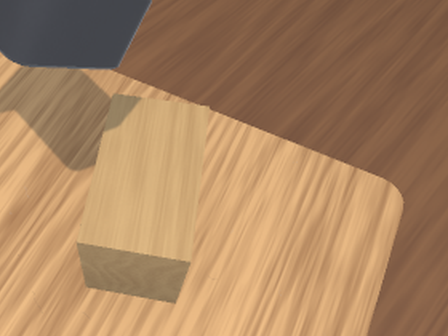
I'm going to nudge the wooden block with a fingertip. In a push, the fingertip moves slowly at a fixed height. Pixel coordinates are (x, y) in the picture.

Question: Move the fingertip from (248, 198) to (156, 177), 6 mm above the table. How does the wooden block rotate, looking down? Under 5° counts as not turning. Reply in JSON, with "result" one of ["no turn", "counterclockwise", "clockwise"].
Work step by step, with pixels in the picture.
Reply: In the picture, it goes mostly left.
The center of mass is at (145, 200). Projected to the push's height, it's at (143, 220).
The push's line passes above the center of mass.
Pushing left, above the center of mass, turns it counterclockwise.
Answer: {"result": "counterclockwise"}
